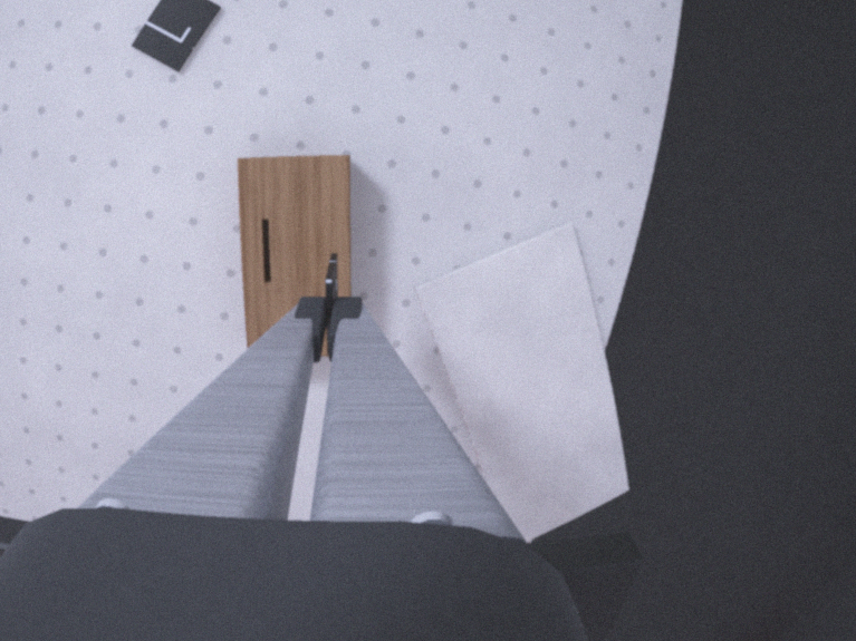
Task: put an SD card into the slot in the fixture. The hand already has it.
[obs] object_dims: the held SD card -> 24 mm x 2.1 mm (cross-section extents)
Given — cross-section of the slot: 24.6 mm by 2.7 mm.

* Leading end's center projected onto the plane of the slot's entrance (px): (331, 274)
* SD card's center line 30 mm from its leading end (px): (329, 315)
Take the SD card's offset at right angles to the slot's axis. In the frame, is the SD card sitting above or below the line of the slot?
Below
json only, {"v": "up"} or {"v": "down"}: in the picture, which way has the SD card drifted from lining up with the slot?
{"v": "down"}
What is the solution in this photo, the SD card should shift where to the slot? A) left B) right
A
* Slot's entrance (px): (266, 251)
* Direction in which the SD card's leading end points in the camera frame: [0.00, -0.36, 0.93]
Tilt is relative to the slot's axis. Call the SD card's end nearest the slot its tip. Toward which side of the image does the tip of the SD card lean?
Right
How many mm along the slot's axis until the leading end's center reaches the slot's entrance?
Can't tell exactly when looking along the axis: about 12 to 34 mm. A side view would help.
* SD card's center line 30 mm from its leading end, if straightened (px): (341, 309)
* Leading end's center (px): (334, 285)
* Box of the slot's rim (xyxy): [261, 219, 271, 282]
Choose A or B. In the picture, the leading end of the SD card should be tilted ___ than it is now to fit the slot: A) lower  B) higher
A
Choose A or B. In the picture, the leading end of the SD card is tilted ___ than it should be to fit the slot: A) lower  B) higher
B
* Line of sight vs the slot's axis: 10 degrees
